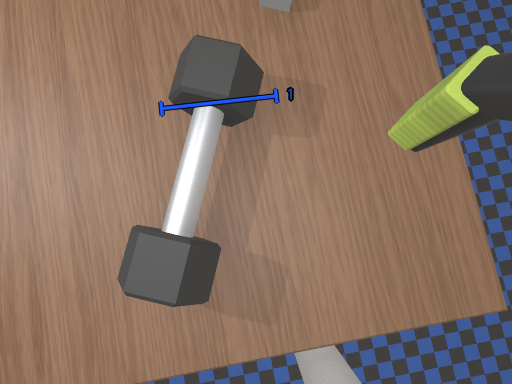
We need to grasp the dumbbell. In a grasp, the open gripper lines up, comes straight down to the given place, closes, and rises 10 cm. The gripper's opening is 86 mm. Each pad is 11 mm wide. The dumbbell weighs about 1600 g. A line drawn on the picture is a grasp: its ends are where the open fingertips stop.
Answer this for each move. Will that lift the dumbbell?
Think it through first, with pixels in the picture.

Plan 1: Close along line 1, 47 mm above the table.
Open fingertips: [161, 108] and [276, 95]
Way in: clear.
The fingers overlap it by 14 mm from their tips.
They meet a corner or a slope.
That's too steep for friction to hold.
Answer: No.
